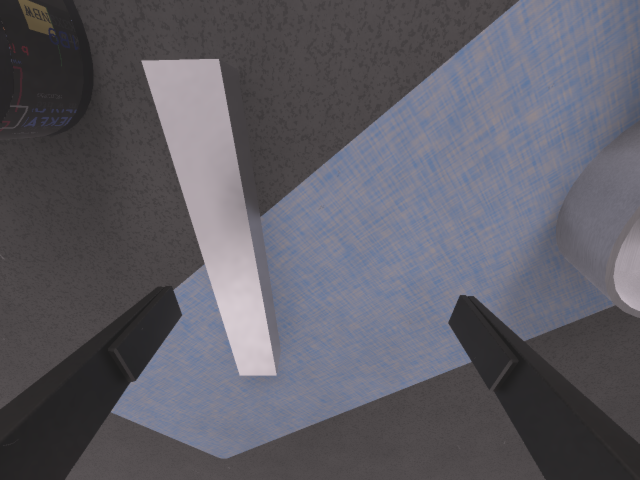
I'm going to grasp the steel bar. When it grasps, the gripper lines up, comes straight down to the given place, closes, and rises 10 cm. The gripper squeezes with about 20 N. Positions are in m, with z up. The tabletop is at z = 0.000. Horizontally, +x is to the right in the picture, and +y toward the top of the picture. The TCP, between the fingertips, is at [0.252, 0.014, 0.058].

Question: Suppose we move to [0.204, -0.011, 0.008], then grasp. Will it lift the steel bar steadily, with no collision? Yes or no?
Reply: Yes

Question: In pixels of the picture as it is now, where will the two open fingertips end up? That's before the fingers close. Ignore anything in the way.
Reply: [159, 272] and [325, 277]

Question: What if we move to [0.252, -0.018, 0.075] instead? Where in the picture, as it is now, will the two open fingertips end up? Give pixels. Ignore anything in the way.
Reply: [178, 396] and [452, 403]
